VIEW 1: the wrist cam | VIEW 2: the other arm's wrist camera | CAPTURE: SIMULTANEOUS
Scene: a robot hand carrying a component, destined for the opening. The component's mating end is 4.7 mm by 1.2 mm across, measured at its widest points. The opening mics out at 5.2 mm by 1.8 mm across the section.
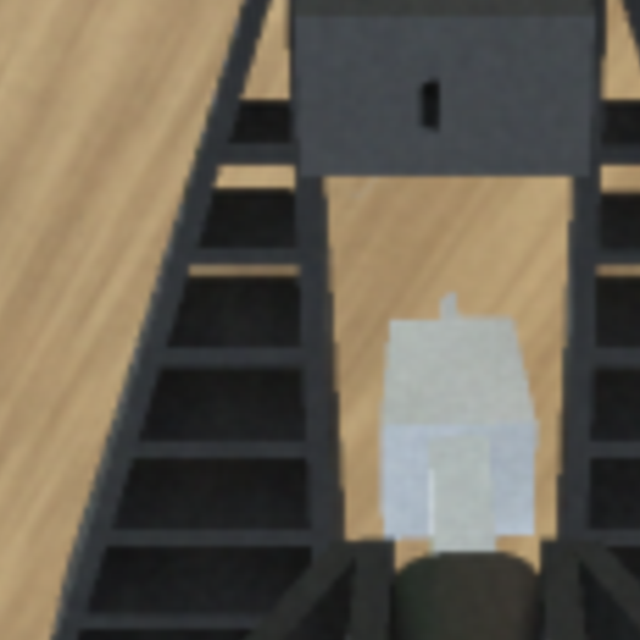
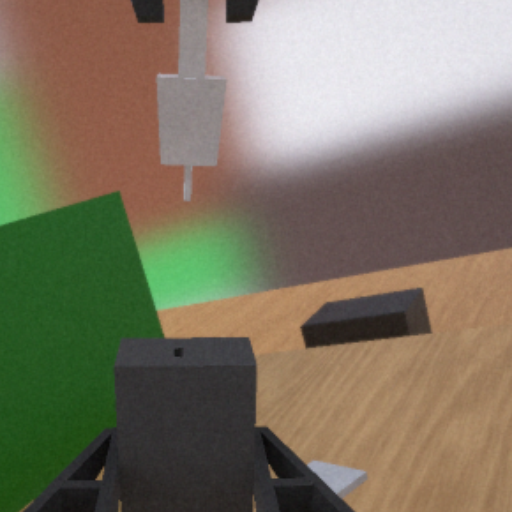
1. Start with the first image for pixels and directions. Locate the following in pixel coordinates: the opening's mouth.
(429, 105)
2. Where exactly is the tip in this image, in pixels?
(448, 314)
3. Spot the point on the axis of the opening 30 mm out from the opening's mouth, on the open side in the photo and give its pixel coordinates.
(423, 281)
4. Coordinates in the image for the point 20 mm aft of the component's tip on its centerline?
(458, 484)
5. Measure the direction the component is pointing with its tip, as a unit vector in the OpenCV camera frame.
[-0.05, -0.61, 0.79]
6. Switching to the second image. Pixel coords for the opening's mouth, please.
(178, 352)
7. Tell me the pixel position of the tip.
(187, 198)
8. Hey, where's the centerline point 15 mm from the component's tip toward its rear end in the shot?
(190, 107)
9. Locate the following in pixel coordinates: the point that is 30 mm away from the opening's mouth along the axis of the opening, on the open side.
(176, 194)
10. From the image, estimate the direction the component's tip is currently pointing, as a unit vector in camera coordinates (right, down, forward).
[-0.03, 0.91, 0.42]
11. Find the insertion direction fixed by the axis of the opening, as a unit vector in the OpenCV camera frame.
[0.01, 0.94, 0.34]
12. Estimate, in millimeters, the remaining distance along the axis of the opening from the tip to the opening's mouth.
30 mm
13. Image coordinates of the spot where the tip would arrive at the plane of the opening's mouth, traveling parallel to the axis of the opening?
(188, 358)
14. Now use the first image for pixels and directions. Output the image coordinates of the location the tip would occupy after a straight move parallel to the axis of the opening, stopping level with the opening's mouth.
(451, 137)
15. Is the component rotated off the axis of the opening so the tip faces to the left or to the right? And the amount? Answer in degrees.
left, 3°
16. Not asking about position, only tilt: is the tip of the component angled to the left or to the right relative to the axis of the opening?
left
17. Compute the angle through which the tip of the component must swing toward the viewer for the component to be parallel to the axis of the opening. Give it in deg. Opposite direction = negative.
-5
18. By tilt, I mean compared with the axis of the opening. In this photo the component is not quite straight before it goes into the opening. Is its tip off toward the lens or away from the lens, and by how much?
Toward the lens, 5°
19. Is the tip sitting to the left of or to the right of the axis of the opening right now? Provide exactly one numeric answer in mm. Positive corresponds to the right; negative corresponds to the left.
+2
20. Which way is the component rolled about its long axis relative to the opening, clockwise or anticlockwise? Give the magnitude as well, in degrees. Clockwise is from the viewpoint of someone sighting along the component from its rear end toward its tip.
Can't tell exactly from this view: probably between 17° clockwise and 11° anticlockwise. I'd look again from closer, or from another side.
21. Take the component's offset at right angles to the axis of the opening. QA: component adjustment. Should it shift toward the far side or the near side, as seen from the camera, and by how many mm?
Near side, 3 mm
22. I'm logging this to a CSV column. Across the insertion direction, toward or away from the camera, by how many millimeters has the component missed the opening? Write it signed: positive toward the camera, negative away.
-3
